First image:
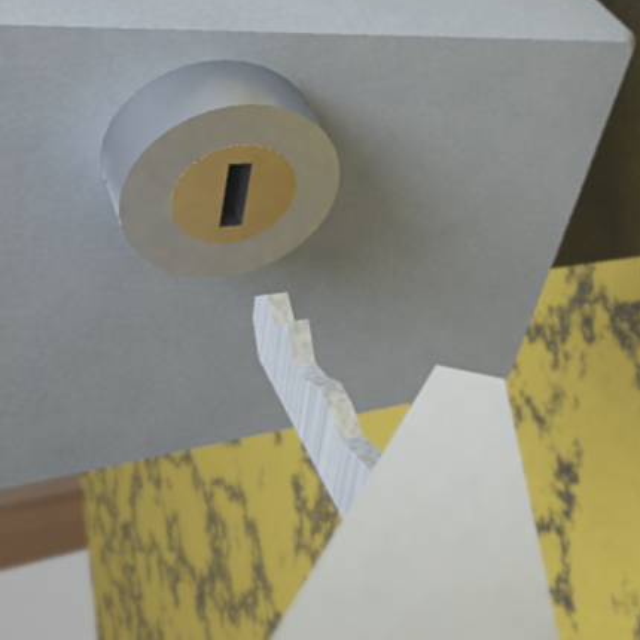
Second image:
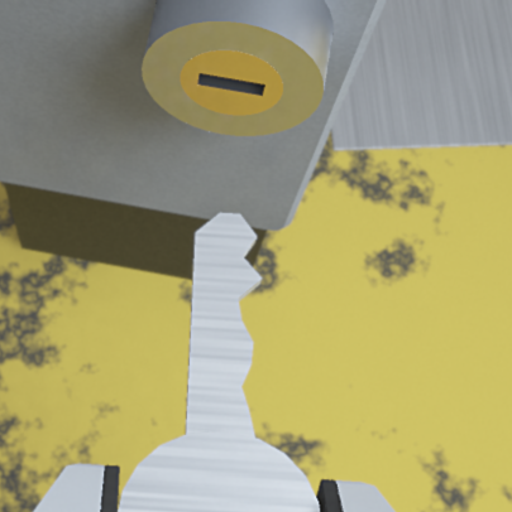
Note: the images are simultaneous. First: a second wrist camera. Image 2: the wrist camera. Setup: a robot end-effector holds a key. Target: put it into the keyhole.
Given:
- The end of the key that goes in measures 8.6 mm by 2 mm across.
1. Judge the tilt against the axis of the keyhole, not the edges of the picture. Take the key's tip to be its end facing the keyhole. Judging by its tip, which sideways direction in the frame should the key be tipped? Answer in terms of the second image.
Right
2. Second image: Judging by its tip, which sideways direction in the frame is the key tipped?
Left
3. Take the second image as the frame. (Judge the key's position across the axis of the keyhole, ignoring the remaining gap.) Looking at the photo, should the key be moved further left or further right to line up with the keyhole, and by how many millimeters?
Further left, 3.0 mm
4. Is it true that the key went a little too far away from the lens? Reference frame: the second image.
No
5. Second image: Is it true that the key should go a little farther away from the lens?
Yes
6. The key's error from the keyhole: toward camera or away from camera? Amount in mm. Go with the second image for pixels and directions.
Toward camera, 3.8 mm.
